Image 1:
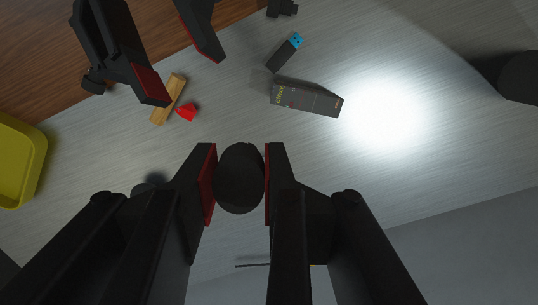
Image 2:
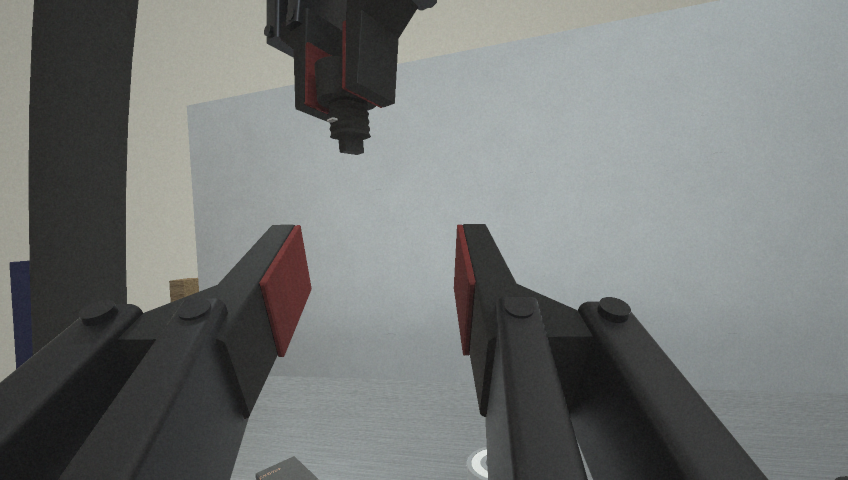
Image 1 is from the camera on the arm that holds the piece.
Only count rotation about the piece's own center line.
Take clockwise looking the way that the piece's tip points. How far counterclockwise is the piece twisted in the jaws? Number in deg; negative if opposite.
-4.6
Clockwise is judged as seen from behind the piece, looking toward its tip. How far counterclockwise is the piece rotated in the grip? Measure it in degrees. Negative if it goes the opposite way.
-4.6
